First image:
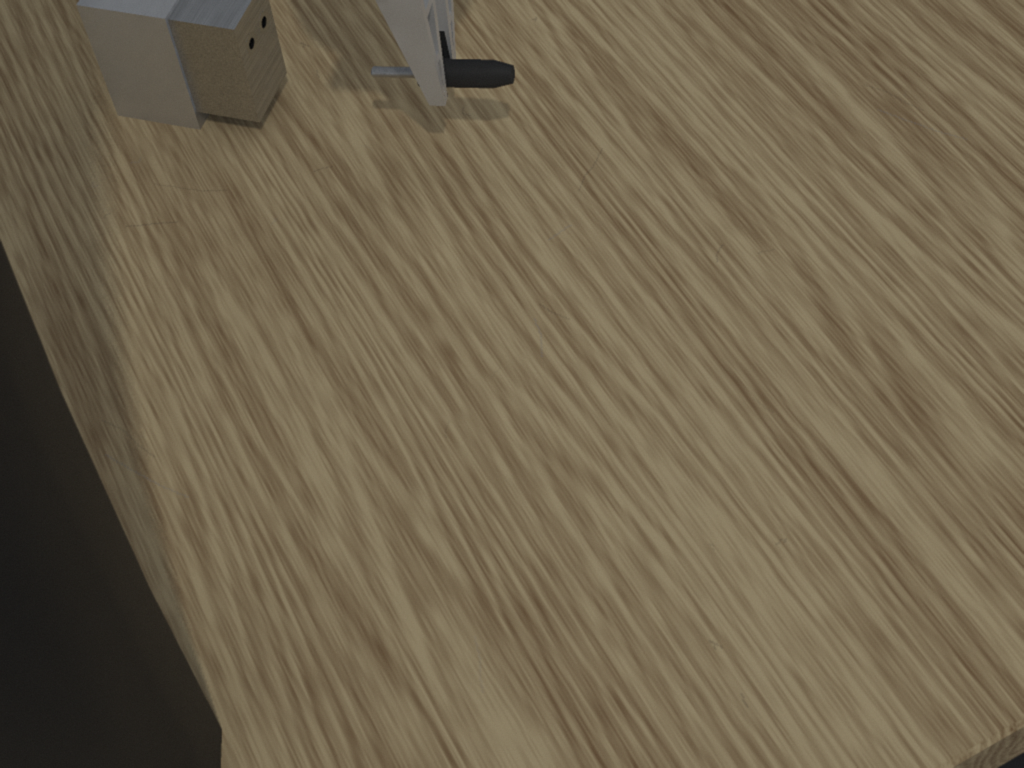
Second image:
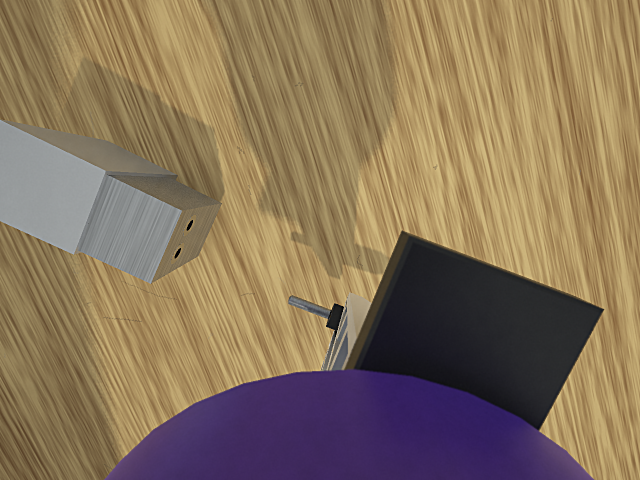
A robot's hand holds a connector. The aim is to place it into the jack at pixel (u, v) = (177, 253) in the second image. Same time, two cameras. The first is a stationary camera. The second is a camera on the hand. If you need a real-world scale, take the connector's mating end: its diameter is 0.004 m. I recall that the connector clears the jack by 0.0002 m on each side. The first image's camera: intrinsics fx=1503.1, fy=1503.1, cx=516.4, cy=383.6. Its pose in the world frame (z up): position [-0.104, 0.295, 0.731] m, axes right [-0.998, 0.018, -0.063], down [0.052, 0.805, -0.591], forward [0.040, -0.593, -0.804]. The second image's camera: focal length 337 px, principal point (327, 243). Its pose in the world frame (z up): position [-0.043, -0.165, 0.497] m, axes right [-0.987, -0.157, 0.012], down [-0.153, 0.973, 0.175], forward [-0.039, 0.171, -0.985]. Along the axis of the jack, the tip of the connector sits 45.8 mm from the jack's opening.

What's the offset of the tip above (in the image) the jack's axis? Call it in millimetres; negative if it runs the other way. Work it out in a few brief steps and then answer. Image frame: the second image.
Tip at (288, 299), jack at (177, 253)
Gap along the axis ≈ 45.8 mm
Pushed straight in, it lands at (183, 249)
Its miss has a component of 5.9 px up in the image
Scale that way ≈ 2.65 px/mm
Offset = 5.9 / 2.65 = 2.2 mm
=> 2.2

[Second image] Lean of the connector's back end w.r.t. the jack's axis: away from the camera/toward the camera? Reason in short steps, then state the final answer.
Tip at (288, 299)
20 mm back along its center line: (335, 316)
If it were straight, that would be at (332, 319)
The difference has a component of 1.1 px toward the camera
At about 0.49 px/mm, that's 1.1 / 0.49 = 2.2 mm
Its back end leans asin(2.2 / 20) = 6° that way, so its tip points away from the camera
=> toward

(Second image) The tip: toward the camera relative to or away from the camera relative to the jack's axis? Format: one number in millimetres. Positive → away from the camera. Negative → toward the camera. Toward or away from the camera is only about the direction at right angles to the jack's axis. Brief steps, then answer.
The second image: tip at (288, 299), jack at (177, 253)
The first image: tip at (372, 71), jack at (251, 43)
Let g be the gap along the axis, d the offset away from the second image's camera, and s the offset downward in the second image
s ≈ -2.2 mm
In the second image it looks 45.3 mm out along the axis: 0.96 g + 0.27 d = 45.3
In the first image it looks 3.3 mm across the axis (down is positive): 0.92 d + 0.4 s = 3.3
Solving: g = 45.9 mm, d = 4.5 mm
=> 4.5

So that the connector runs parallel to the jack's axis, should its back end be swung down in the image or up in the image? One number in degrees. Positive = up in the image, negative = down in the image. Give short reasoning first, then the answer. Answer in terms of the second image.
Tip at (288, 299)
20 mm back along its center line: (335, 316)
If it were straight, that would be at (332, 319)
The difference has a component of 3.7 px up in the image
At about 2.5 px/mm, that's 3.7 / 2.5 = 1.5 mm
Its back end leans asin(1.5 / 20) = 4° that way, so its tip points down in the image
=> -4
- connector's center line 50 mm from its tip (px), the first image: (507, 74)
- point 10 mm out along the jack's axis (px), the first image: (277, 47)
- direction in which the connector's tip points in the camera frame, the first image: [-0.97, -0.06, 0.22]
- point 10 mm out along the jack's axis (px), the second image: (202, 264)
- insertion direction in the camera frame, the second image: [-0.89, -0.44, -0.09]
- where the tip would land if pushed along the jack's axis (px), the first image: (255, 53)

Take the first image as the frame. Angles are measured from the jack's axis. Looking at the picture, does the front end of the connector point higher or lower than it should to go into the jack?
lower

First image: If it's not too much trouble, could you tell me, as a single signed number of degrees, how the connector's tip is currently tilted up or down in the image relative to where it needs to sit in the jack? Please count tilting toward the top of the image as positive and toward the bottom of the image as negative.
-7°

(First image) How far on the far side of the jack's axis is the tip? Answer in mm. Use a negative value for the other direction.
3.9

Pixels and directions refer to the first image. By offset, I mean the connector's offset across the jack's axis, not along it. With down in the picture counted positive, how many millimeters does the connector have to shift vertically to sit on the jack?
-3.3 mm

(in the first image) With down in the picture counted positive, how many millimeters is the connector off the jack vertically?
3.3 mm
